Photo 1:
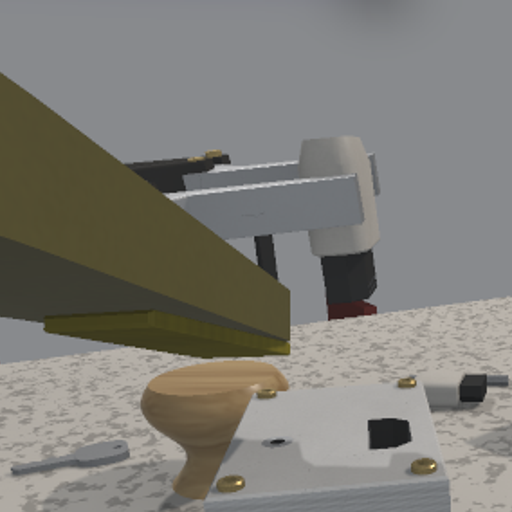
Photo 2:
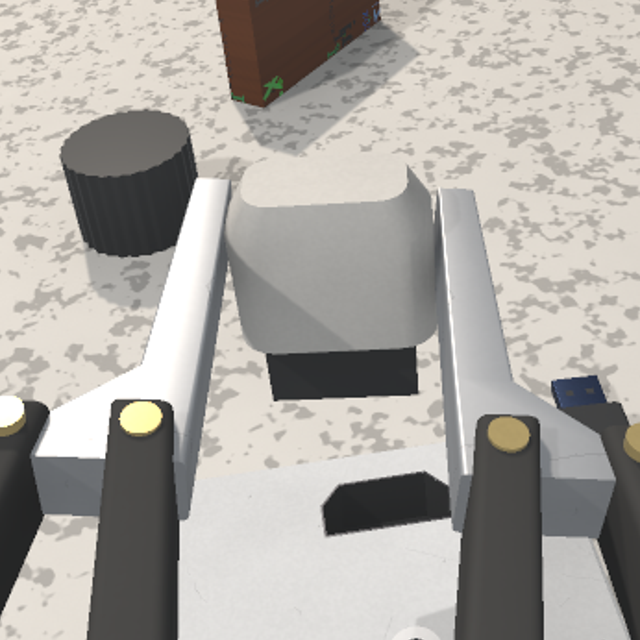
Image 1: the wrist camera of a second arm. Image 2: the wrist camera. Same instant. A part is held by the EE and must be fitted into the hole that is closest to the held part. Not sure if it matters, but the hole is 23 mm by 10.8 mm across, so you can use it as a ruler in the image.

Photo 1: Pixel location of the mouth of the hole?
(389, 432)
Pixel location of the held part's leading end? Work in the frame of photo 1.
(354, 294)
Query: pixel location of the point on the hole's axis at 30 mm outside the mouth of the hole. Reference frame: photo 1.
(380, 325)
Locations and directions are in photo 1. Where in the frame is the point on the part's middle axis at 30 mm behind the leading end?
(337, 173)
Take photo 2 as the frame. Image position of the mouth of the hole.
(386, 501)
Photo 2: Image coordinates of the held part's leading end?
(346, 375)
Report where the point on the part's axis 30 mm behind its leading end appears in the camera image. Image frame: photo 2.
(329, 225)
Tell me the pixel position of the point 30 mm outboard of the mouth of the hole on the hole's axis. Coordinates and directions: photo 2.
(374, 380)
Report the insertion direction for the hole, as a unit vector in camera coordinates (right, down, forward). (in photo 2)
[0.10, 0.82, 0.56]
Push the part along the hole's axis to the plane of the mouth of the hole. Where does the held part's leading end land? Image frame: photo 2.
(364, 532)
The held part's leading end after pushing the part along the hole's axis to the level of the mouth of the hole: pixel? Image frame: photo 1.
(367, 428)
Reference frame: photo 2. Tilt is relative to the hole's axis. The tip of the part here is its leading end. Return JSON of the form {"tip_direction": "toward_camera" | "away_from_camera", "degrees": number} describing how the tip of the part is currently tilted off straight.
{"tip_direction": "away_from_camera", "degrees": 3}
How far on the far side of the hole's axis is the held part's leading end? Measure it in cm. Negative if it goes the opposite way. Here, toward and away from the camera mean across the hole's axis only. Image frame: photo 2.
-0.6
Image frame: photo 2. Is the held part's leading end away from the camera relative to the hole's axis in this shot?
No
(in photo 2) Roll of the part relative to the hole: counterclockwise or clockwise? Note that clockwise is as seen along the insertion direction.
Clockwise
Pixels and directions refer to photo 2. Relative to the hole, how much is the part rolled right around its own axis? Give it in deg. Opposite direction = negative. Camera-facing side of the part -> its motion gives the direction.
-8
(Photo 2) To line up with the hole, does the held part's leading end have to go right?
Yes
